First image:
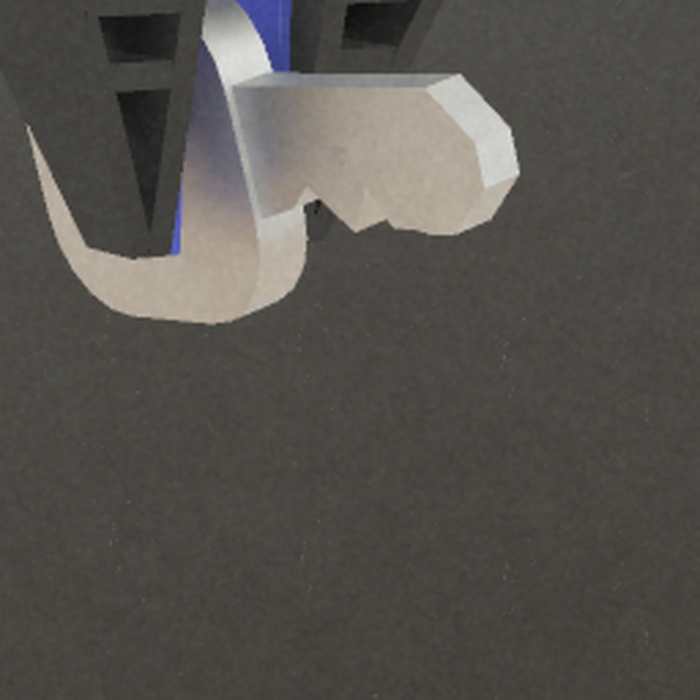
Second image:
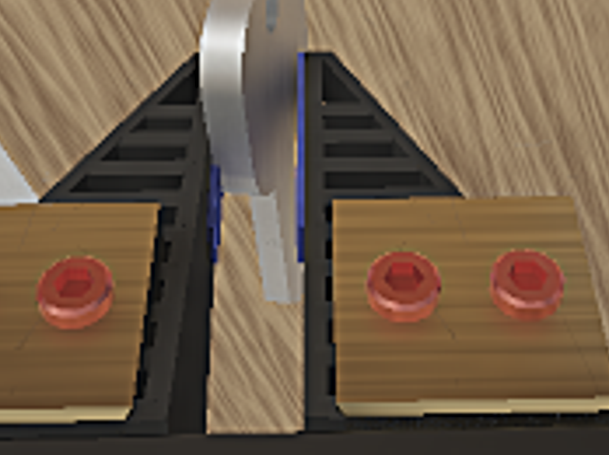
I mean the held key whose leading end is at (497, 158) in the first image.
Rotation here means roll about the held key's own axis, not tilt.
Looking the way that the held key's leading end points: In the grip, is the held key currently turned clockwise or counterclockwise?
clockwise
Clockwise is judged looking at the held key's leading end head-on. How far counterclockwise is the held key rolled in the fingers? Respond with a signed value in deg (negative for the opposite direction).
13
